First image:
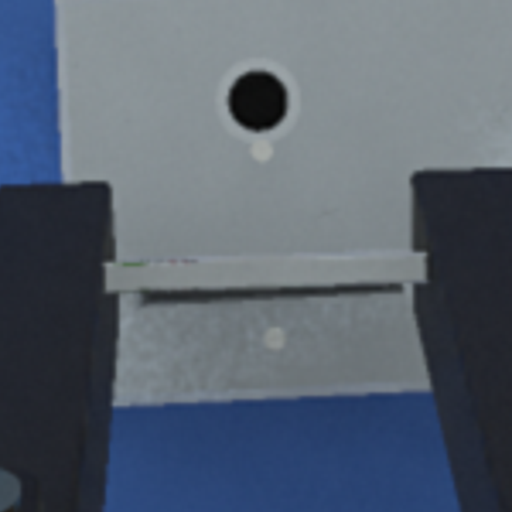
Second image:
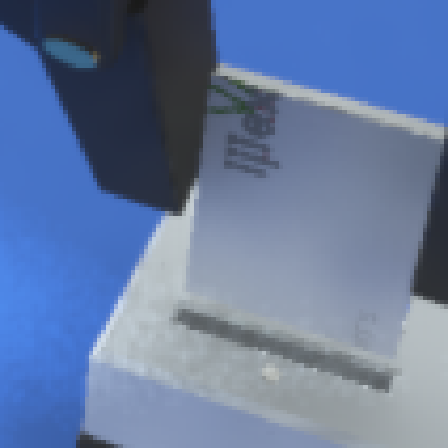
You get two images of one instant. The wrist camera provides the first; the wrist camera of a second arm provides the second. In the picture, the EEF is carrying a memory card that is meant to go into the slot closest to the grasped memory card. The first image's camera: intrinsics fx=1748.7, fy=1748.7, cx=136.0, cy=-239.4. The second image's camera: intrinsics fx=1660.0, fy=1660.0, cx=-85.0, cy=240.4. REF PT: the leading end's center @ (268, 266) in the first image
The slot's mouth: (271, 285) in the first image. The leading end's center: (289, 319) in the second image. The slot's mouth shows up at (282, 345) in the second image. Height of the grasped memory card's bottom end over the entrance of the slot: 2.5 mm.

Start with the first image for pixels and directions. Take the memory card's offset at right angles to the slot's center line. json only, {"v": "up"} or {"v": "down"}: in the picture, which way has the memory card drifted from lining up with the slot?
{"v": "up"}
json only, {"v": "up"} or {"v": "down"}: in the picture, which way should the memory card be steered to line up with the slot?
{"v": "down"}
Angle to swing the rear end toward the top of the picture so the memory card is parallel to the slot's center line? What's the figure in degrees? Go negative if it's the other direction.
0
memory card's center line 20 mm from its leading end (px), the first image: (265, 270)
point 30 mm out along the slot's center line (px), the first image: (274, 296)
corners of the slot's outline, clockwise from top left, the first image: (139, 278), (402, 264), (404, 292), (140, 306)
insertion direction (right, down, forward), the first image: [0.07, 0.26, 0.96]
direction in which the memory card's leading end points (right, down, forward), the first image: [0.08, 0.26, 0.96]
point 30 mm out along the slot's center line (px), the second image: (326, 148)
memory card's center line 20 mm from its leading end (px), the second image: (314, 189)
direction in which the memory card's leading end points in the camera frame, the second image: [0.03, 0.70, 0.72]
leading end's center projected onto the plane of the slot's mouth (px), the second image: (286, 333)
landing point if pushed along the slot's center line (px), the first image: (268, 265)
